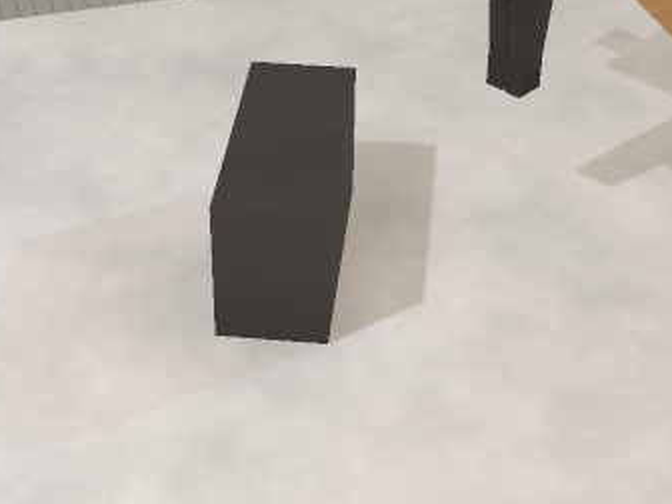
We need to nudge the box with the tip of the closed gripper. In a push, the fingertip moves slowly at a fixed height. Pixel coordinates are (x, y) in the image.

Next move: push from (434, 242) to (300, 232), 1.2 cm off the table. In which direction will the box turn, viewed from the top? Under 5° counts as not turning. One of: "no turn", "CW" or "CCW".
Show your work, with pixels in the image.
In the image, it goes mostly left.
The center of mass is at (288, 196). Projected to the push's height, it's at (288, 232).
The push's line passes through the center of mass.
Pushing left, through the center of mass, slides it with almost no turn.
Answer: no turn
